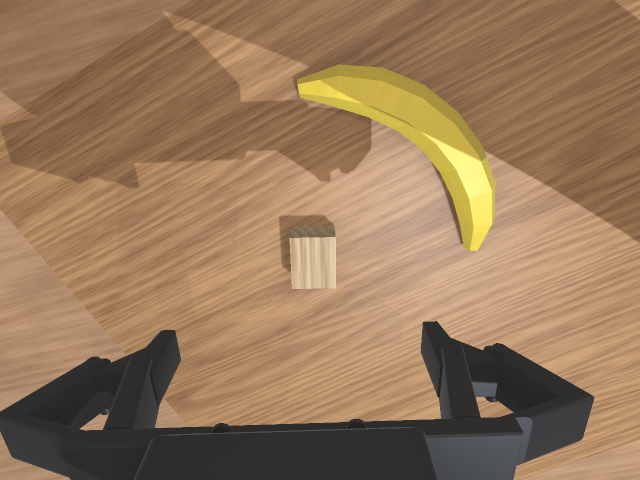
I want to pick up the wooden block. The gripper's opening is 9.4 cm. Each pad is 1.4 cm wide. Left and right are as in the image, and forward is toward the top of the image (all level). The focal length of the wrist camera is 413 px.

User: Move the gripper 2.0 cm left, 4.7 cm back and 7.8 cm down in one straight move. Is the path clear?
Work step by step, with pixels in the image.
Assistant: Path of the gripper's tip: (299, 341) to (273, 325)
Height above the table: 11.0 cm to 3.1 cm
Nothing is in the way.
Answer: Yes
